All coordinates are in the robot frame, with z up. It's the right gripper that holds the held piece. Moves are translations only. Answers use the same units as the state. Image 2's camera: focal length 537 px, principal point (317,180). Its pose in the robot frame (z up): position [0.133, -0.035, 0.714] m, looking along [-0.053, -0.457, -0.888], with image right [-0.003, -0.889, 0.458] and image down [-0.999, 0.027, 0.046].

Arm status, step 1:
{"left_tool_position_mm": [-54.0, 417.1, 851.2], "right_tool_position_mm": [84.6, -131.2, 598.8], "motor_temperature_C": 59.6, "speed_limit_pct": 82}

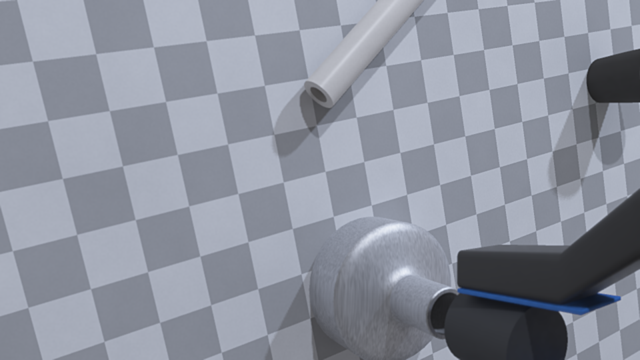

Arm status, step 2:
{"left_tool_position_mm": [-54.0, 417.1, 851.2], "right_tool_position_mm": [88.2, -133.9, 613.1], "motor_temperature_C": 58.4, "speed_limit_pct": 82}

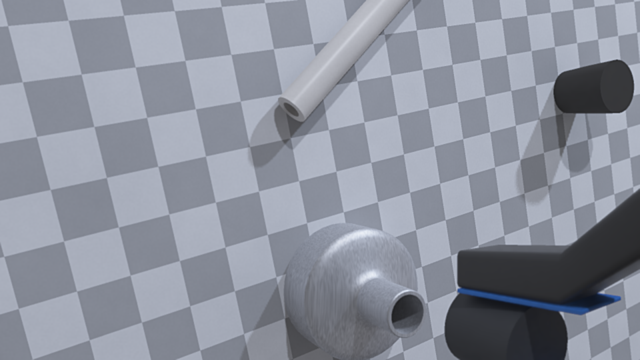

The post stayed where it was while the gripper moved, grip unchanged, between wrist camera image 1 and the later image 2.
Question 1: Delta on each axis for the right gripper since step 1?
[3.6, -2.7, 14.3]
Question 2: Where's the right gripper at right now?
[88.2, -133.9, 613.1]
